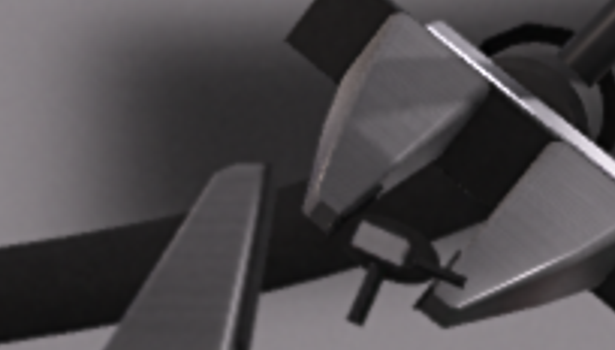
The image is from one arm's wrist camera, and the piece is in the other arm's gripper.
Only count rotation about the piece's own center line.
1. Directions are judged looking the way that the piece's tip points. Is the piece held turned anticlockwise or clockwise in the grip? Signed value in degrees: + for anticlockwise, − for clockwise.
-15.5
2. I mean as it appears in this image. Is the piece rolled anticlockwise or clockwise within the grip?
Anticlockwise
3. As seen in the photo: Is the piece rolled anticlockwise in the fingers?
Yes
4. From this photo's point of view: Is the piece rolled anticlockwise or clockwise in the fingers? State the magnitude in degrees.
15.5 degrees anticlockwise
